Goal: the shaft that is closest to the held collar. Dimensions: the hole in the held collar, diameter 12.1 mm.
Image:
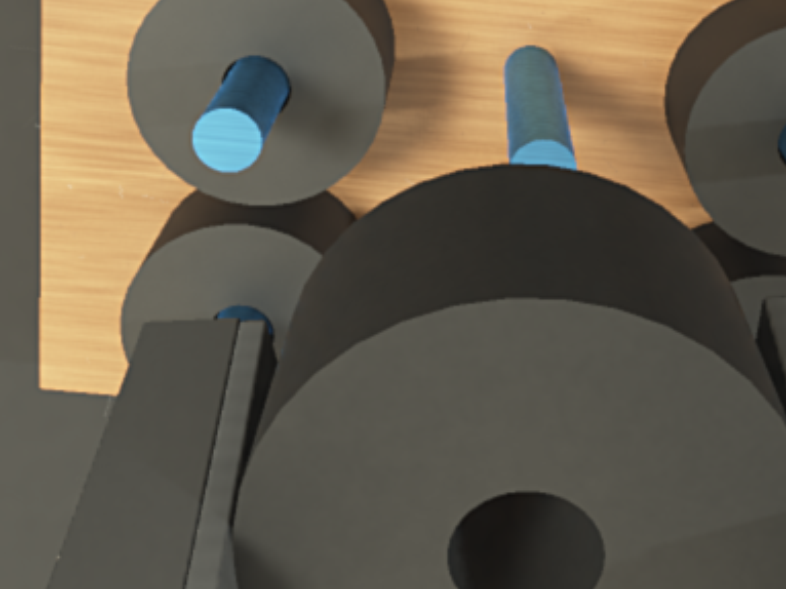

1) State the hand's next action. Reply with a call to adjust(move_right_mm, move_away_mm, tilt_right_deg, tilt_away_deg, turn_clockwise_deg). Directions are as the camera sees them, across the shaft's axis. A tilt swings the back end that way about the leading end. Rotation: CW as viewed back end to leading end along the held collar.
adjust(5.3, 9.1, 0, 0, 0)

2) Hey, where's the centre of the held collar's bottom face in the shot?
(517, 373)

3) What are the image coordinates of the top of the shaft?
(543, 171)

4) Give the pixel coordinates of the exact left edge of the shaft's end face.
(509, 174)

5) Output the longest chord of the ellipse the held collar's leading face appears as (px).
462

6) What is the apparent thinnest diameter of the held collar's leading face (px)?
399

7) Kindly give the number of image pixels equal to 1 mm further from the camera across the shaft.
5.9

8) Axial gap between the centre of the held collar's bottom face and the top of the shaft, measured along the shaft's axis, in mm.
57.8 mm

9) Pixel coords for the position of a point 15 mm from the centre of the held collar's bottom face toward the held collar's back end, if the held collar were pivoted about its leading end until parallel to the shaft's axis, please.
(523, 495)

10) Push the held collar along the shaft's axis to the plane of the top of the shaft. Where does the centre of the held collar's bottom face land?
(504, 120)
